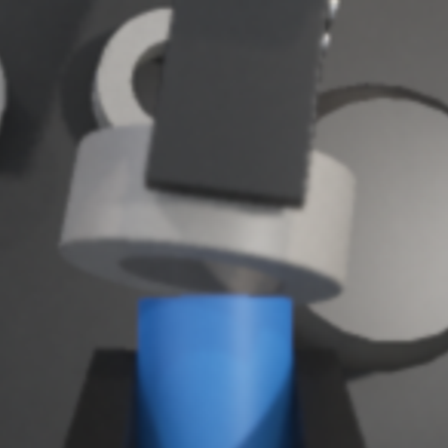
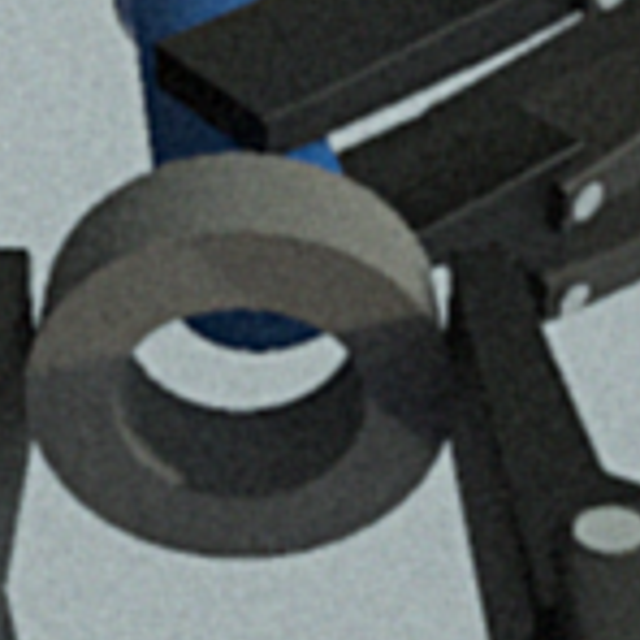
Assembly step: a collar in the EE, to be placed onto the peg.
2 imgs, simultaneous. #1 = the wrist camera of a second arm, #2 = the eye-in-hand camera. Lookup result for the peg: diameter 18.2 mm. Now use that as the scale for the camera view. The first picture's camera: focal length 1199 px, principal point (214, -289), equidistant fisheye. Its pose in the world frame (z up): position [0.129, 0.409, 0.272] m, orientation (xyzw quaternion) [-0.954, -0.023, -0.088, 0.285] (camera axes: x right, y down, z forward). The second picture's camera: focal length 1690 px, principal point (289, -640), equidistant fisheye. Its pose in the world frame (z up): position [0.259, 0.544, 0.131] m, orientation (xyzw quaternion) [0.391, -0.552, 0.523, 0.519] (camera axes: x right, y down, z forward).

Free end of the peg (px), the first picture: (214, 300)
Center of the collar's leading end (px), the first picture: (201, 276)
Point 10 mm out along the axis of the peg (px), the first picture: (214, 220)
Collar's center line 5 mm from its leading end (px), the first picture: (206, 238)
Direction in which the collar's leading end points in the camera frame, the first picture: [-0.14, 0.78, -0.61]
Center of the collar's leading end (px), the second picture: (240, 319)
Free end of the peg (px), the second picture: (268, 281)
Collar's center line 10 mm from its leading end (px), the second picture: (240, 380)
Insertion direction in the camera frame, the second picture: [-0.15, -0.14, 0.98]
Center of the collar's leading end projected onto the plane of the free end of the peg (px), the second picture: (235, 297)
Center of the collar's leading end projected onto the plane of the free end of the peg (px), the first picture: (200, 302)
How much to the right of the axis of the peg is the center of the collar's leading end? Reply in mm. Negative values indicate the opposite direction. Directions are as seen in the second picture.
-3
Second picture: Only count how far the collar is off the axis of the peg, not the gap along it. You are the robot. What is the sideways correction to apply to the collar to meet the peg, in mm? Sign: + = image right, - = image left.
+3 mm
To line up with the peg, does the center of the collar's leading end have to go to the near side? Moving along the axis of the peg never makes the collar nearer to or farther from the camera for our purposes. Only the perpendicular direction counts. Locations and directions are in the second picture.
Yes
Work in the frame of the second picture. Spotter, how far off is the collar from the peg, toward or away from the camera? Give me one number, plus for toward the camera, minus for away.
-1 mm
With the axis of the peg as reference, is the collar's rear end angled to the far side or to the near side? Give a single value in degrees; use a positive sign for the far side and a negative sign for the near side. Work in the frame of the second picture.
-9
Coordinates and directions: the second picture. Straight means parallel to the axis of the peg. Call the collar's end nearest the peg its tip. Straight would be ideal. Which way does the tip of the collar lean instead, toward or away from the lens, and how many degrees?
Away from the lens, 9°
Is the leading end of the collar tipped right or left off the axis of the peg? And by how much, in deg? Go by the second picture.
Right, 6°
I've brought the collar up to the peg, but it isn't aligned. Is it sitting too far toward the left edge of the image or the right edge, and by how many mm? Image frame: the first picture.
The left edge, 2 mm
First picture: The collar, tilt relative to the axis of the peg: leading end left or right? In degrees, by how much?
Left, 8°
